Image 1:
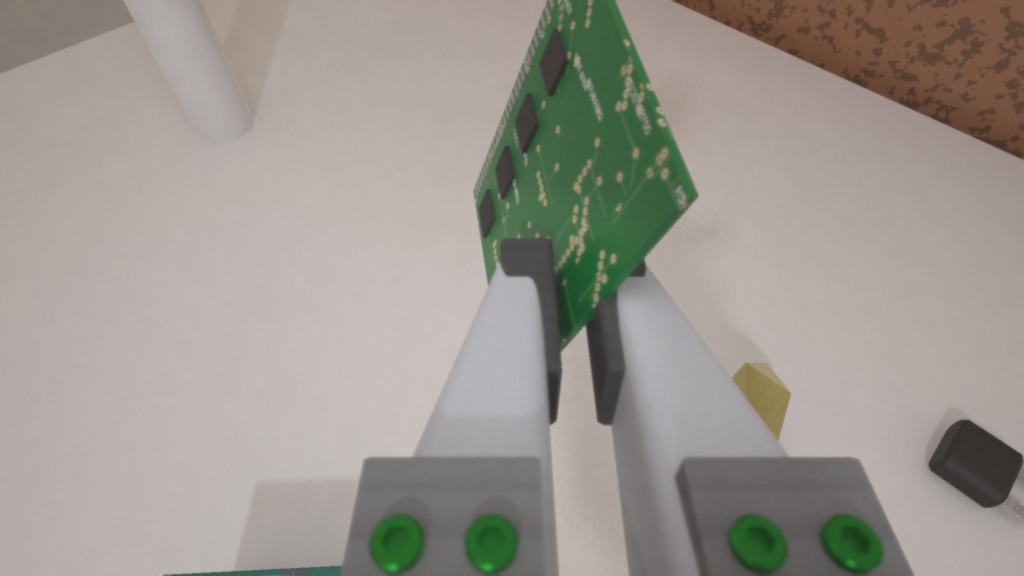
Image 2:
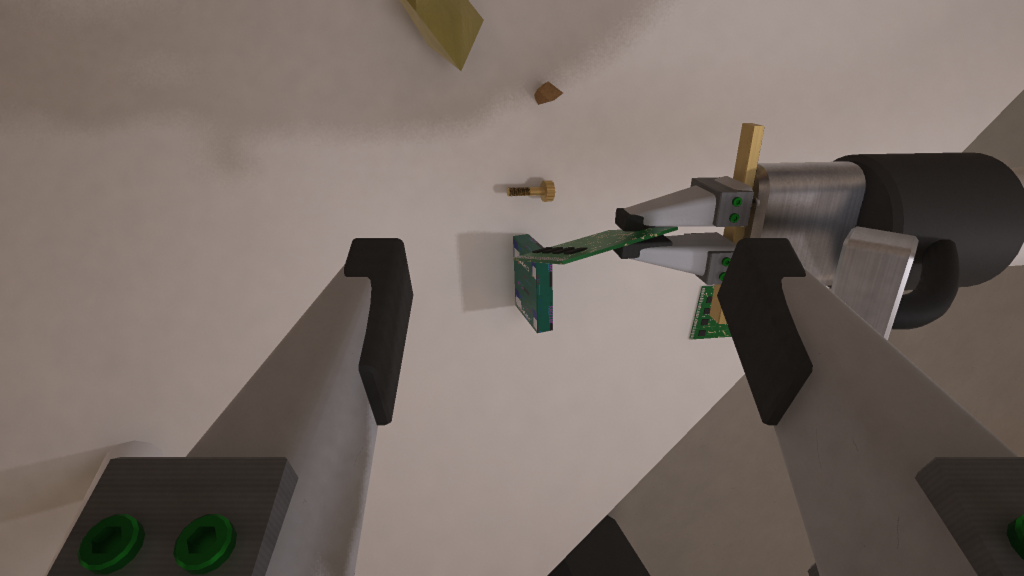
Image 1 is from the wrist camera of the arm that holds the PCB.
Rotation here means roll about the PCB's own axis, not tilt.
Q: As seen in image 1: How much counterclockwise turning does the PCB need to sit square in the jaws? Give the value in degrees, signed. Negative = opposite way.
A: +19
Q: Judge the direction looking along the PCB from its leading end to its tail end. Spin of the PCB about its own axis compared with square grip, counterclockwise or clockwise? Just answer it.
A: counterclockwise
